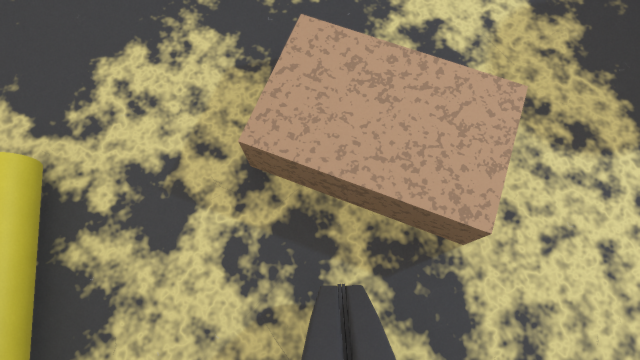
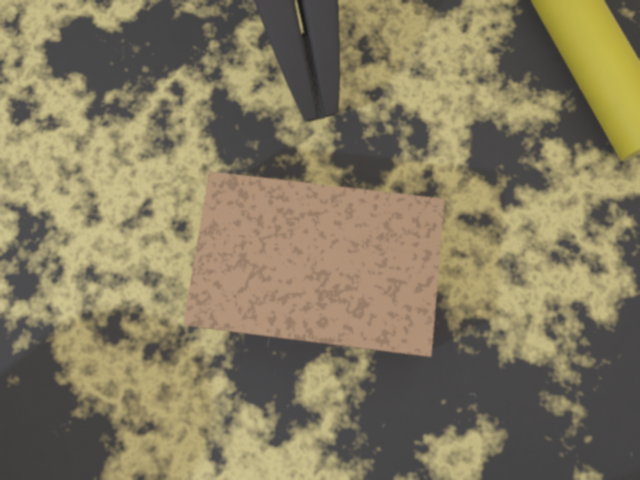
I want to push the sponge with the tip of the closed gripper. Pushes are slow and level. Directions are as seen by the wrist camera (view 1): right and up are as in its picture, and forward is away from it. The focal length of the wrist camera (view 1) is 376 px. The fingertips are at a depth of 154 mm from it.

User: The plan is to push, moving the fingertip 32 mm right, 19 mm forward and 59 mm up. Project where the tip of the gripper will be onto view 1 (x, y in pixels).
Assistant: [407, 153]

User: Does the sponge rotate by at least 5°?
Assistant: Yes

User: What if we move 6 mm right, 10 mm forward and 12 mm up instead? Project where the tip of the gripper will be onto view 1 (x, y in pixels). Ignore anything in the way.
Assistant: [352, 258]
